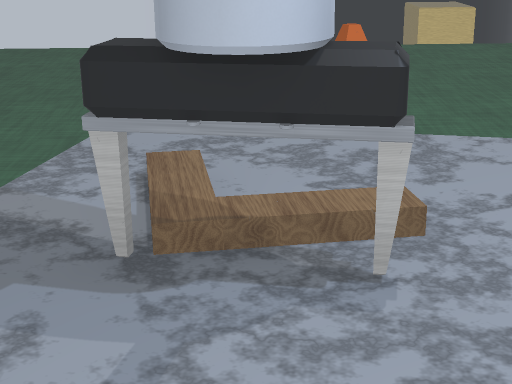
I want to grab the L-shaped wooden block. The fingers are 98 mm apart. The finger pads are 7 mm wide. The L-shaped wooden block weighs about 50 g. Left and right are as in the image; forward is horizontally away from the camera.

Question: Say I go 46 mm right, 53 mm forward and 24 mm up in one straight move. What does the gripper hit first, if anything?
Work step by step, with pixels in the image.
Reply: Path of the gripper's tip: [248, 262] to [349, 165]
Height above the table: 3 mm to 27 mm
After 12 mm, a finger hits the L-shaped wooden block at [152, 219].
Answer: The L-shaped wooden block
